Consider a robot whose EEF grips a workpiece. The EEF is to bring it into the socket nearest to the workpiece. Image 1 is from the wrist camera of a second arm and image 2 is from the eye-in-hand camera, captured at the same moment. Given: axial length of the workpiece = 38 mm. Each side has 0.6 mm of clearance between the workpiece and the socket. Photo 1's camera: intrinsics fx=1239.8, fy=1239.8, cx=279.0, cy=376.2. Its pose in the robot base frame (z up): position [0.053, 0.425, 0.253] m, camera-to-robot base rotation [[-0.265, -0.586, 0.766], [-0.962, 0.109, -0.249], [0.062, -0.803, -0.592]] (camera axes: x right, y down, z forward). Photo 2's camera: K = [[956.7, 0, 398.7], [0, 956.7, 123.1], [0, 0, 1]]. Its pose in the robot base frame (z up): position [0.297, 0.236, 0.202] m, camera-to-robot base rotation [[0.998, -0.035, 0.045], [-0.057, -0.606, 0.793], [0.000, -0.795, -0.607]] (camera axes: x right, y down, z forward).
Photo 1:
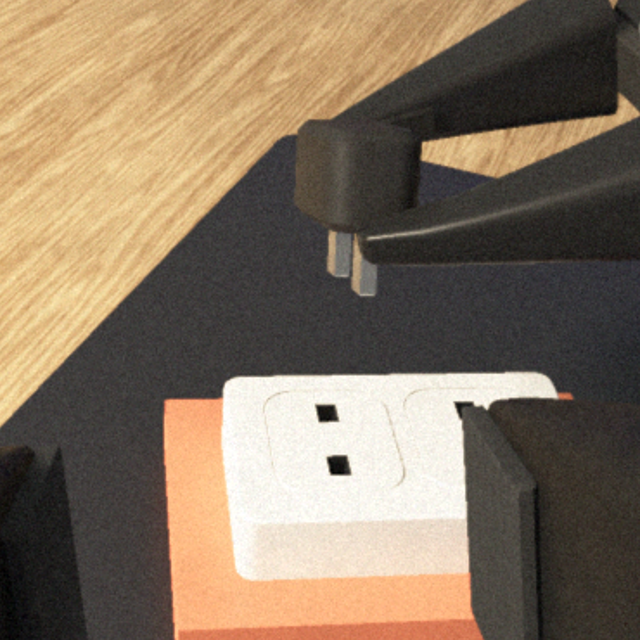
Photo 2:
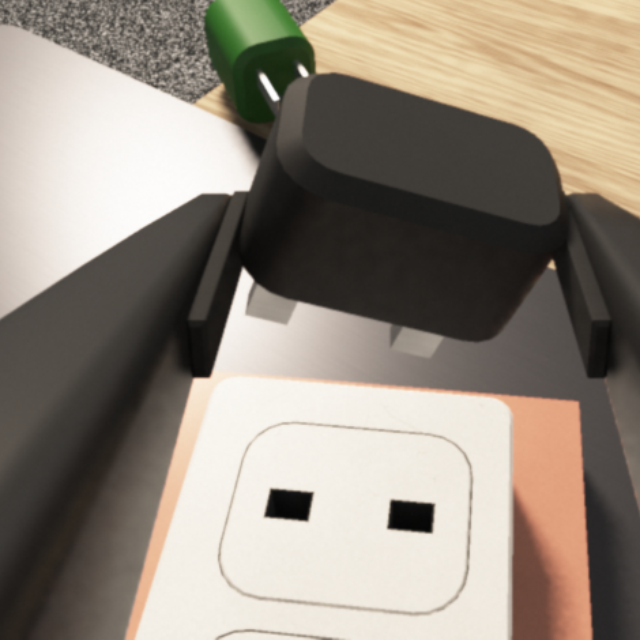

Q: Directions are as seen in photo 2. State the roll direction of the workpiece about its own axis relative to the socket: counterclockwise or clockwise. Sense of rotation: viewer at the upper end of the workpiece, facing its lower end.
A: Counterclockwise
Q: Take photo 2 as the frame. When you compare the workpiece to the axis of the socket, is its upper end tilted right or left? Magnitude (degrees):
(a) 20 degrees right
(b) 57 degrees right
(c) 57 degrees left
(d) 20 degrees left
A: a
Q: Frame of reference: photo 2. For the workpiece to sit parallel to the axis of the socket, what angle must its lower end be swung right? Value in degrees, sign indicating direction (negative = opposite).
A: 20
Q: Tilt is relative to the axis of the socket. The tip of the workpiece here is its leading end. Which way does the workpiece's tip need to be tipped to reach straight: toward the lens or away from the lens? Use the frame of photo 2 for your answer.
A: Toward the lens, by 5°.
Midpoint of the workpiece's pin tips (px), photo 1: [350, 283]
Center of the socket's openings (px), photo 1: [332, 438]
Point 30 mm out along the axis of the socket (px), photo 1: [343, 346]
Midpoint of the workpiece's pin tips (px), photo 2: [338, 328]
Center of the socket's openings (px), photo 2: [349, 510]
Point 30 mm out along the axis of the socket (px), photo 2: [344, 407]
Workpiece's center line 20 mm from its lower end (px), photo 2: [384, 241]
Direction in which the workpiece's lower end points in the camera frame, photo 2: [-0.35, 0.72, 0.61]
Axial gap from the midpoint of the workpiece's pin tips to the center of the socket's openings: 4.89 cm
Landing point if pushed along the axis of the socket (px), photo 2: [349, 510]
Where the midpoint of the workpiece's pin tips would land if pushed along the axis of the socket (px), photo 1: [332, 438]
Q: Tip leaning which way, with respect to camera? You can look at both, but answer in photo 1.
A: Toward the camera.
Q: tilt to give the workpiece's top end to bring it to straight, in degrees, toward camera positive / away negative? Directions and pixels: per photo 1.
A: +20°
